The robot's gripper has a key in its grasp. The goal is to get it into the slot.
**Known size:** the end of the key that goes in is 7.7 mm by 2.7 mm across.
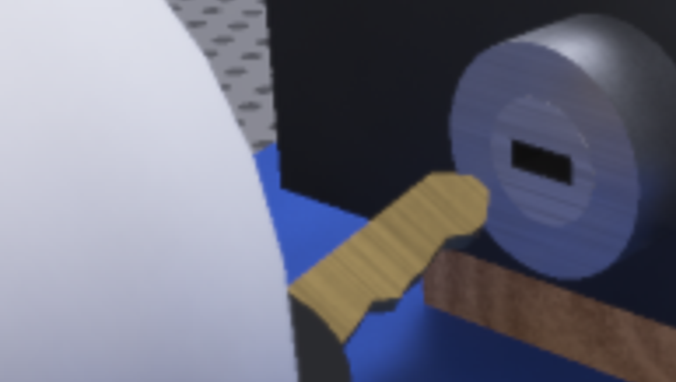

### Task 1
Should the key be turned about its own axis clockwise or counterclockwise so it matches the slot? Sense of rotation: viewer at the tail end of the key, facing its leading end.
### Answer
Counterclockwise
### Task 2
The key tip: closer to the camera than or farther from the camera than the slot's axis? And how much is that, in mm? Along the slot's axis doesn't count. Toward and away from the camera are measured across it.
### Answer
0.1 mm farther
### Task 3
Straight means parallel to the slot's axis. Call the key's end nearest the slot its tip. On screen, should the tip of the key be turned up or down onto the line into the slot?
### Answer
down
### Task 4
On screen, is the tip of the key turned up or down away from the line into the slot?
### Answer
up
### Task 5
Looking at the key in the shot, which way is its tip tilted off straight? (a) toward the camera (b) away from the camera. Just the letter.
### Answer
a
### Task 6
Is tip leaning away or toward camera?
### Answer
toward
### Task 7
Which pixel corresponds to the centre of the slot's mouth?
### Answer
(541, 162)
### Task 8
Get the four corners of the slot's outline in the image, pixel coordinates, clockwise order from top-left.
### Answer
(510, 138), (572, 156), (572, 186), (511, 167)
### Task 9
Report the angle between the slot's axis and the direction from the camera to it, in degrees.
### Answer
46
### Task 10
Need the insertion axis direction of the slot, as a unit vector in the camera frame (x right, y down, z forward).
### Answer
[0.60, -0.33, 0.73]
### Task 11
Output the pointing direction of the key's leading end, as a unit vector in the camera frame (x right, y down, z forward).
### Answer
[0.58, -0.54, 0.61]
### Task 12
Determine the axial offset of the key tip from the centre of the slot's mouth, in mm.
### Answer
9.3
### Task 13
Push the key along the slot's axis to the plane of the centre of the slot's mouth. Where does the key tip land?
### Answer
(540, 161)
